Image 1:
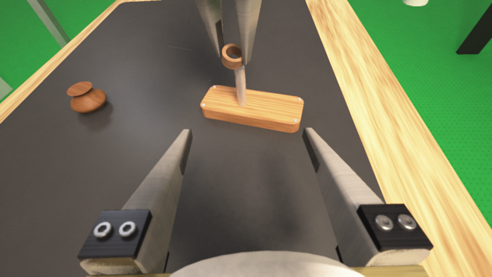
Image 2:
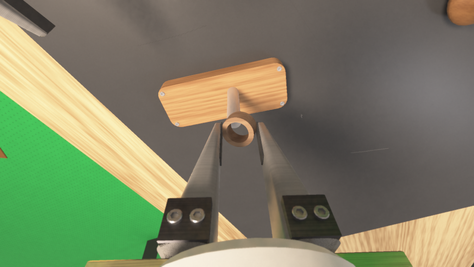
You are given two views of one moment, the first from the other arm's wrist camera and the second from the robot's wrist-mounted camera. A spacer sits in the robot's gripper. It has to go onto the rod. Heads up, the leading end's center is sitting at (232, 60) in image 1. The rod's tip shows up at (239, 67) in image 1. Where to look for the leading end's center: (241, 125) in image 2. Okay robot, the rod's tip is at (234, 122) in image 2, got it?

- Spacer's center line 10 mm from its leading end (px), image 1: (233, 53)
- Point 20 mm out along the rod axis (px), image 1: (237, 48)
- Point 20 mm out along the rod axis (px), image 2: (234, 139)
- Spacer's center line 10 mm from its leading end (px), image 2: (237, 132)
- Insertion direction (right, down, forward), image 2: [-0.03, -0.63, 0.78]
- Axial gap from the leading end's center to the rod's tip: 7.9 mm
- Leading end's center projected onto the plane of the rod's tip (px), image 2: (240, 119)
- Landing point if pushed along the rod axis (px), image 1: (233, 67)
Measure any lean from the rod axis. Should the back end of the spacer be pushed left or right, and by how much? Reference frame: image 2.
Right, 17°
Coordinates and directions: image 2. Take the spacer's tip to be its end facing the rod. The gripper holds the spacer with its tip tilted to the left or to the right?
The tip is tilted to the right.
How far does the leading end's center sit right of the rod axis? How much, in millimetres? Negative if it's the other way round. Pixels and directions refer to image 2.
5.3
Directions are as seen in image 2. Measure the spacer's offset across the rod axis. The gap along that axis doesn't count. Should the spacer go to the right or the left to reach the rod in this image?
The left
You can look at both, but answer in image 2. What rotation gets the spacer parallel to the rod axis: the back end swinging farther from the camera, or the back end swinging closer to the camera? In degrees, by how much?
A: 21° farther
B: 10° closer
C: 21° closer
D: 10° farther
D
